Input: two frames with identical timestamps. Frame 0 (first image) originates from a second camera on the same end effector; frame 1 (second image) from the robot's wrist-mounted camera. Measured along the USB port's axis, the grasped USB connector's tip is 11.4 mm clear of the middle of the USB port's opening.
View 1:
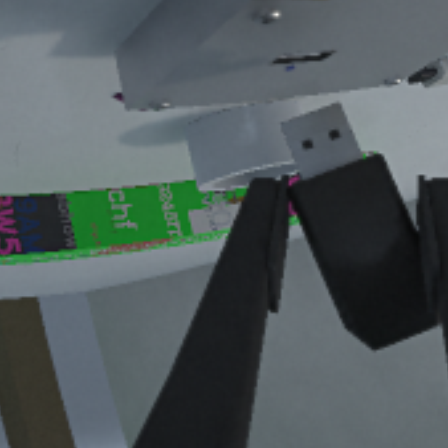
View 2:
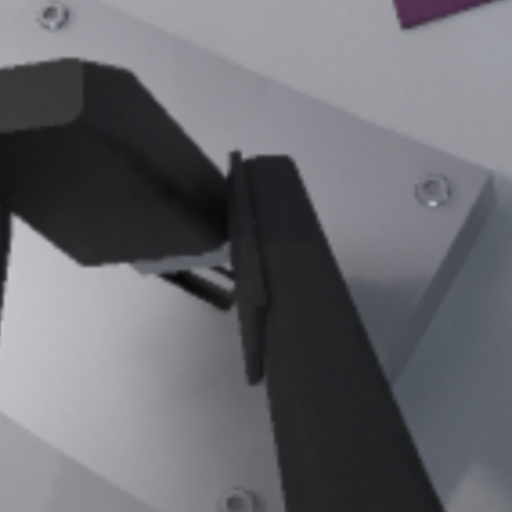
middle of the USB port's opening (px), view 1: (303, 57)
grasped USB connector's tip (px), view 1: (310, 113)
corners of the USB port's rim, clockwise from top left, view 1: (269, 64), (282, 54), (337, 50), (323, 60)
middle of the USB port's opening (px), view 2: (196, 274)
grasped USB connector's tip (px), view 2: (188, 253)
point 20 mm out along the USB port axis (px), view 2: (153, 230)
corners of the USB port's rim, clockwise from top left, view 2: (166, 236), (249, 279), (227, 313), (144, 269)
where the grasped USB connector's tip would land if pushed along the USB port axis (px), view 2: (211, 277)
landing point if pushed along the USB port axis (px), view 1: (294, 59)

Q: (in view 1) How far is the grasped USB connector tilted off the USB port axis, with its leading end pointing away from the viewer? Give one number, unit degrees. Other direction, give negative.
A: -2.7

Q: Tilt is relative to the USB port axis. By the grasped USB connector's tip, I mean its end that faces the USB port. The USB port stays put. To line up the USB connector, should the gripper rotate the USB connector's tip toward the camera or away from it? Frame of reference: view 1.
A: Rotate the tip 2.7° away from the camera.

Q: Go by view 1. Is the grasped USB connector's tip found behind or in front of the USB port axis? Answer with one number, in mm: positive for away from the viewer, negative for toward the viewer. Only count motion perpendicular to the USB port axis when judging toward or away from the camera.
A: -1

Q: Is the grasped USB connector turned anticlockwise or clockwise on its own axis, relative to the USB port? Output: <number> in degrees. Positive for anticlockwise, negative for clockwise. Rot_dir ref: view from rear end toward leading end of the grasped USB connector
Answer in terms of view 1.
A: 34.6

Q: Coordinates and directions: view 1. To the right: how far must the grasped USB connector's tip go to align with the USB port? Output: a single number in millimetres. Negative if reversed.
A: 2
